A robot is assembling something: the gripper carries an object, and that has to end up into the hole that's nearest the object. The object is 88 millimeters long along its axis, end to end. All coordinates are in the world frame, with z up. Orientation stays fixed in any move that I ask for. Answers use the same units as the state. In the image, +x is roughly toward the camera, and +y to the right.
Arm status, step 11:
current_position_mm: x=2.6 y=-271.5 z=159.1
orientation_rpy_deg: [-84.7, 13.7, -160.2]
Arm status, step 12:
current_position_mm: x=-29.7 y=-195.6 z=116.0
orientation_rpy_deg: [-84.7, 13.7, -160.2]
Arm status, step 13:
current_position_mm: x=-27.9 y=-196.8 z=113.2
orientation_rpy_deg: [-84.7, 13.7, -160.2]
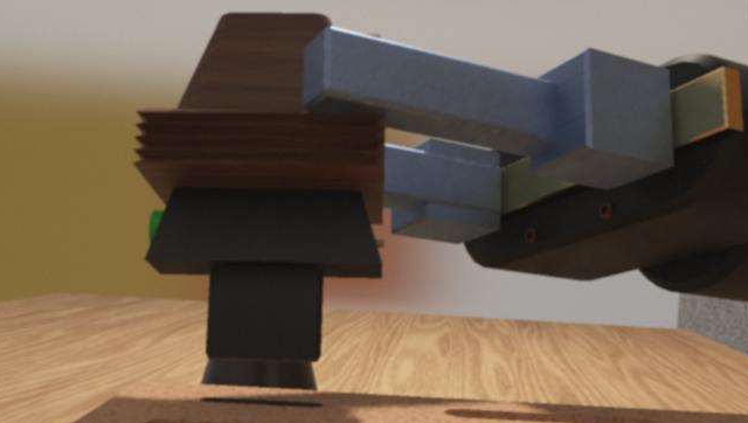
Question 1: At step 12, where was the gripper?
x=-29.7 y=-195.6 z=116.0
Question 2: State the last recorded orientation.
[-84.7, 13.7, -160.2]
